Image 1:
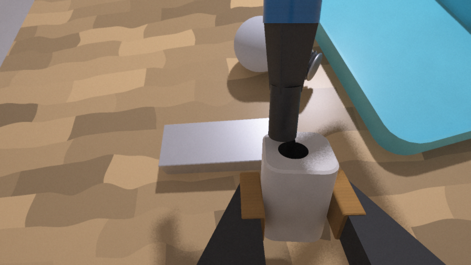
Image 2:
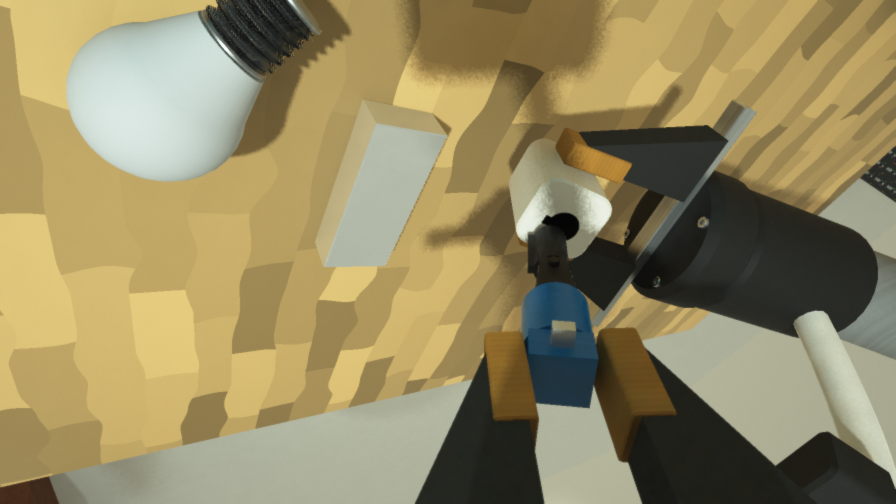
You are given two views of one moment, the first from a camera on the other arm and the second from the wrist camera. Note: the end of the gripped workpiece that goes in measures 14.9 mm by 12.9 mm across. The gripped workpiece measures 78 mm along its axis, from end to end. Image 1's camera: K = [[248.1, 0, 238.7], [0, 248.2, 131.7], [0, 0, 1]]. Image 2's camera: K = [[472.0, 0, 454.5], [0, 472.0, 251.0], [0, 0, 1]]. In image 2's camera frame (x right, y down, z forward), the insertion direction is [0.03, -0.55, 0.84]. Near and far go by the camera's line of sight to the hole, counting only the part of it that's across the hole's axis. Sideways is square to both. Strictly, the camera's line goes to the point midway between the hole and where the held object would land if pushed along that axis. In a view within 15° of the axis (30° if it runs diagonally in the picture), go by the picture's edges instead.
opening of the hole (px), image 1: x=293, y=149
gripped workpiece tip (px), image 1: x=282, y=136
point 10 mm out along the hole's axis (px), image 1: x=295, y=131
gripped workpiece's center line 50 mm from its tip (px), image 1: x=291, y=15
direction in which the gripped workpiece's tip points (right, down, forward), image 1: [0.00, 0.91, 0.41]
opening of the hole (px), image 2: x=562, y=227
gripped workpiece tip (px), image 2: x=549, y=238
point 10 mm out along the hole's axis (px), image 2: x=566, y=240
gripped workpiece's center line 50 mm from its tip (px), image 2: x=554, y=314
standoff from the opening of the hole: 4.7 mm
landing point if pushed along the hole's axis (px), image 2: x=547, y=232
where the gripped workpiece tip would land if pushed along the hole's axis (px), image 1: x=281, y=144
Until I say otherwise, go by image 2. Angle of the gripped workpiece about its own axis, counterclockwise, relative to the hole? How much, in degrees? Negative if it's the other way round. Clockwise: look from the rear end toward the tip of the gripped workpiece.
27
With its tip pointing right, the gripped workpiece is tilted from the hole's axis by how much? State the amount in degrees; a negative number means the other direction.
5
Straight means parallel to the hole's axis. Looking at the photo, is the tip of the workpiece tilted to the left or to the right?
To the right.
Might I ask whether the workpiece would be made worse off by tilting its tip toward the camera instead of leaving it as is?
No
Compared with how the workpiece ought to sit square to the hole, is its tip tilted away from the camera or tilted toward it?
Away from the camera
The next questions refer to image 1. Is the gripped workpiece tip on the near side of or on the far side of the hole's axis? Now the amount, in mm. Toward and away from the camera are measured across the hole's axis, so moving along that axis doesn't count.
far side, 3.1 mm
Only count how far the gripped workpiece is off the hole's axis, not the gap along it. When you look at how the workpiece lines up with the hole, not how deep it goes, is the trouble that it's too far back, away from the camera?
Yes
